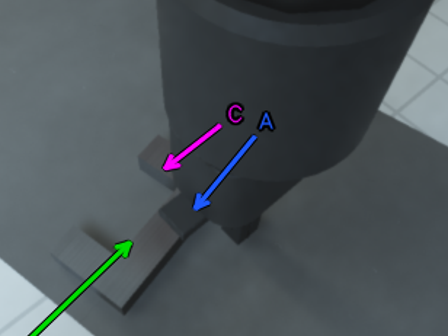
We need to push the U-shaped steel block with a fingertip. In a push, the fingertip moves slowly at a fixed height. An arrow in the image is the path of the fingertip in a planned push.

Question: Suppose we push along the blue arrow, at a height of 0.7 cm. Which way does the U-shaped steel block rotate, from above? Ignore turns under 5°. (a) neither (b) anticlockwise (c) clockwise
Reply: c
